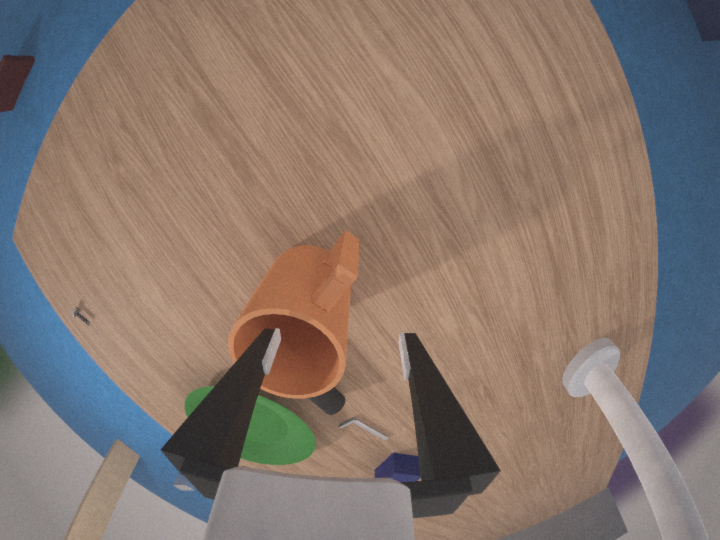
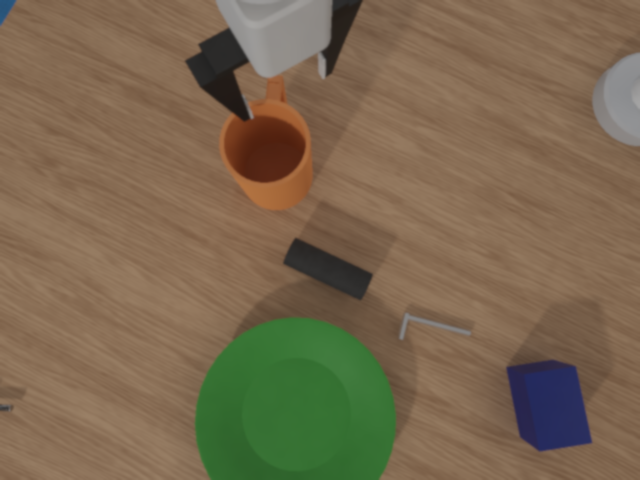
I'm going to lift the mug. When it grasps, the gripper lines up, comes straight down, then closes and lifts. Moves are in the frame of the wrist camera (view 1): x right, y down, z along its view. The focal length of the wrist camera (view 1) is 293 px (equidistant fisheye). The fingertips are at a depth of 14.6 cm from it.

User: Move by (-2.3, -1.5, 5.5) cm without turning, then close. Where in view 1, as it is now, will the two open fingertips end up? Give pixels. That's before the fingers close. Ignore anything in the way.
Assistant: (269, 295) and (355, 298)

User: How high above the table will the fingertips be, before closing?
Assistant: 4.2 cm

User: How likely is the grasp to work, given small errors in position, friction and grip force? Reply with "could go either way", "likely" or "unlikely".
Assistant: unlikely
